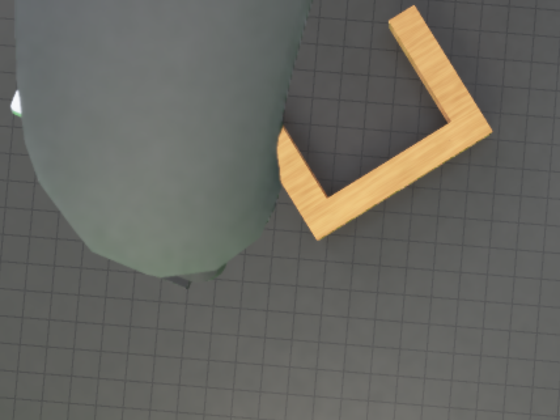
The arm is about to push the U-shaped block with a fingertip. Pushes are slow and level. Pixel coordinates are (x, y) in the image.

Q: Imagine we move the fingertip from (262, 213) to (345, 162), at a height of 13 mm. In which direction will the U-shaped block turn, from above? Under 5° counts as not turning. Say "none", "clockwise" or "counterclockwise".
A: none
